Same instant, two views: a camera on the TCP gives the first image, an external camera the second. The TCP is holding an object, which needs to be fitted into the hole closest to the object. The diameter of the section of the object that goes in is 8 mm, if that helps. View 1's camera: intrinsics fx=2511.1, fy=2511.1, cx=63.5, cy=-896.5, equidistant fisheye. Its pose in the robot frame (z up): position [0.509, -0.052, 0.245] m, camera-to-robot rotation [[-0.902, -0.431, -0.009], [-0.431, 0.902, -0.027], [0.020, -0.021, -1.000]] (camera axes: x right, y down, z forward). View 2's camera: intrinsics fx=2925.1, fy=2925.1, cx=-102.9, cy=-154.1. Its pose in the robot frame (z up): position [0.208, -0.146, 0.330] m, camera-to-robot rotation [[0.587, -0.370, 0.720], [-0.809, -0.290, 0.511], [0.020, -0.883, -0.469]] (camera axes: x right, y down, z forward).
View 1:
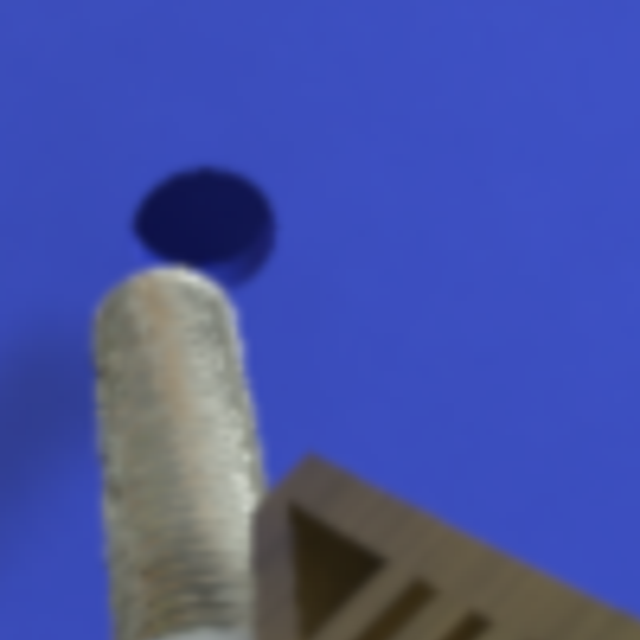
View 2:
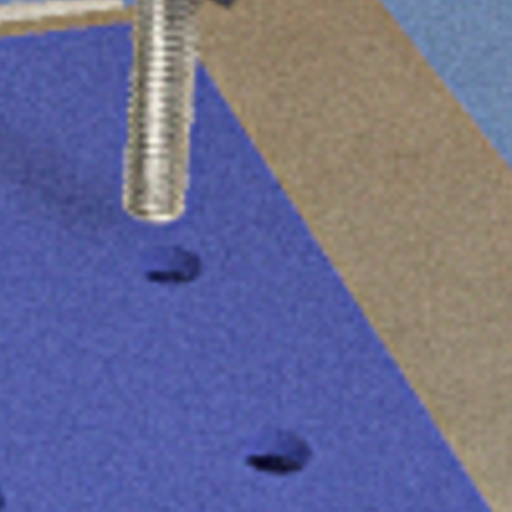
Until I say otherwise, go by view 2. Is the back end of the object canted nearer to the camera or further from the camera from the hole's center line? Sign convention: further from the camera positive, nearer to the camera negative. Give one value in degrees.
0.0

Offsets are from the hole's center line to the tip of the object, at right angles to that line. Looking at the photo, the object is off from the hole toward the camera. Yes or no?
No

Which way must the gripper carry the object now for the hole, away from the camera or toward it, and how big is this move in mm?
Toward the camera, 2.8 mm.

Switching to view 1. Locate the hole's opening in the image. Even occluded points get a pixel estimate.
[203, 232]

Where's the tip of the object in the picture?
[162, 327]

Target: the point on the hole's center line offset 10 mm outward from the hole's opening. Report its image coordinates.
[217, 308]

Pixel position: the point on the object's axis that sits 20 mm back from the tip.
[186, 508]

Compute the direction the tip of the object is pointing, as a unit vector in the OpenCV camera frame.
[-0.02, 0.02, 1.00]

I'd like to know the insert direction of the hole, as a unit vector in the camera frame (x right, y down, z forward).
[-0.02, 0.02, 1.00]

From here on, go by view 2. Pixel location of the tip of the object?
[153, 206]

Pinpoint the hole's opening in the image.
[170, 265]

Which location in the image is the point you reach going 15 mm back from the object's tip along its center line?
[160, 106]

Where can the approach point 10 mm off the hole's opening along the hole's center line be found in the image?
[175, 199]

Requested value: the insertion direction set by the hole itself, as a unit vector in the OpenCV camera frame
[-0.02, 0.88, 0.47]

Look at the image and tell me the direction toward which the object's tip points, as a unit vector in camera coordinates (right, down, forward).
[-0.02, 0.88, 0.47]

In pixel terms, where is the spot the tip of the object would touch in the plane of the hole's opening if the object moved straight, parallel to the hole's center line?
[150, 250]

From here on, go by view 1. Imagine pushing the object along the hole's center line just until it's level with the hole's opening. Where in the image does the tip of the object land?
[156, 277]

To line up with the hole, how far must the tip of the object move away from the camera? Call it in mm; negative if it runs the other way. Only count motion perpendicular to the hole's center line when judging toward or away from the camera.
-2.4

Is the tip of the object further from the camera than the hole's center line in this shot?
Yes
